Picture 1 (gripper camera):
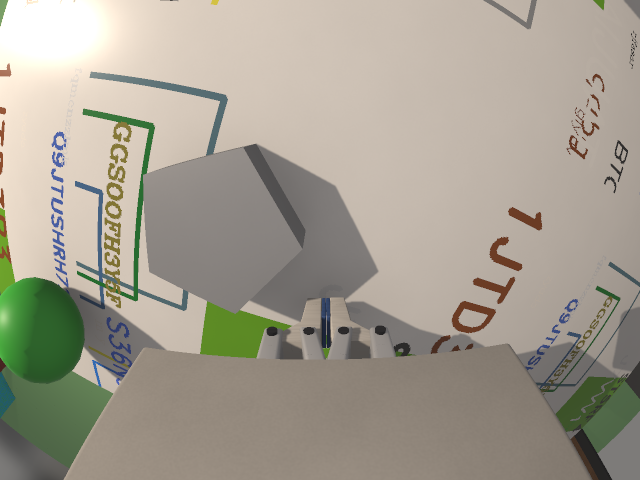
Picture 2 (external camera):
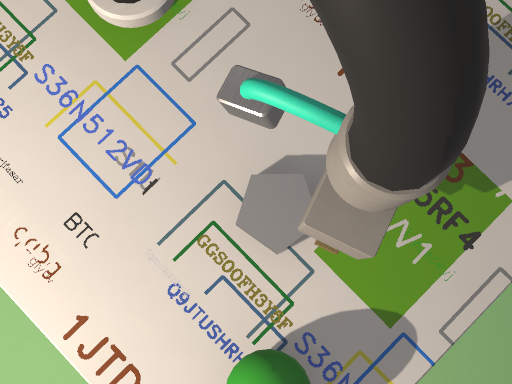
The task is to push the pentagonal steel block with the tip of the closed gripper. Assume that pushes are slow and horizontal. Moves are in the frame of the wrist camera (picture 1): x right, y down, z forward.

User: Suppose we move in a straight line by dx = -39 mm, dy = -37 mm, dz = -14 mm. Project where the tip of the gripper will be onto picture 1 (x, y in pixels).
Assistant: (241, 240)

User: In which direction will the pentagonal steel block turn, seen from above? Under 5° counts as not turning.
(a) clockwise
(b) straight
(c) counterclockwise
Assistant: b

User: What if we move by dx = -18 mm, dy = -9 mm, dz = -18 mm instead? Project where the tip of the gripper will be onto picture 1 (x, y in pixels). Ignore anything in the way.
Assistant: (285, 303)

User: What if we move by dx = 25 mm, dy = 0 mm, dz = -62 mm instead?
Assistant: (408, 358)
